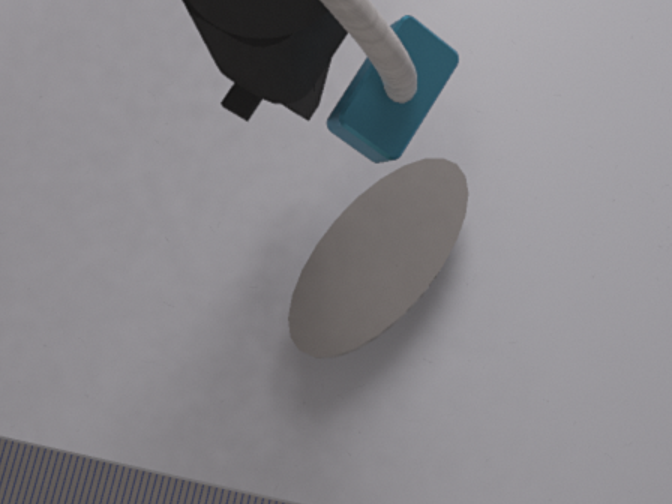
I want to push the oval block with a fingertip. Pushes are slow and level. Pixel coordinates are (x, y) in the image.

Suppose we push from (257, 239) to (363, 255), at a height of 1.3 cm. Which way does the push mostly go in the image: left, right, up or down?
right

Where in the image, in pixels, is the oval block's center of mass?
(379, 259)

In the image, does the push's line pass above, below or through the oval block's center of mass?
Through it

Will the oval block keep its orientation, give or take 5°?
Yes.
